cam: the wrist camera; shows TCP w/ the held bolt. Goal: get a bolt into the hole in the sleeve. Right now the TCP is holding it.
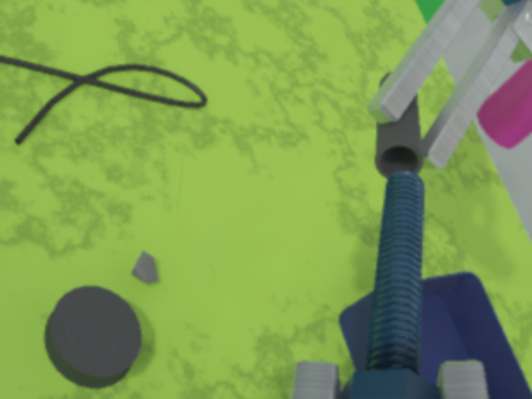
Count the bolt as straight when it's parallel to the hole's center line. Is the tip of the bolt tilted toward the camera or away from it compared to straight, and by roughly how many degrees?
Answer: Toward the camera, 3°
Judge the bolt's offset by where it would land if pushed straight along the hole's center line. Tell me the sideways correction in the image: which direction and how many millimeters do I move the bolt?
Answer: Left, 2 mm
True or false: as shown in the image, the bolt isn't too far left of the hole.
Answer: True
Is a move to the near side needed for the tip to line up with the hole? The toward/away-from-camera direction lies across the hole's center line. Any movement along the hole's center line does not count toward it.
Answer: No
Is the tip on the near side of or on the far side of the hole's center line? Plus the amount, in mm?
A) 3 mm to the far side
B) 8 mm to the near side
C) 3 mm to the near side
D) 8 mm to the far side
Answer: C
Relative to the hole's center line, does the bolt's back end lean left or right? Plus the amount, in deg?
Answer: 4° left
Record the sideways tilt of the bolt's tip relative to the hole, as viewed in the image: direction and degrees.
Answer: Right, 4°
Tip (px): (405, 185)
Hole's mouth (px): (399, 162)
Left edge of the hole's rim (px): (379, 162)
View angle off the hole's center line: 34°
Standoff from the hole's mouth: 16 mm
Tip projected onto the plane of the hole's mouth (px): (404, 154)
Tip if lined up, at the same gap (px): (399, 192)
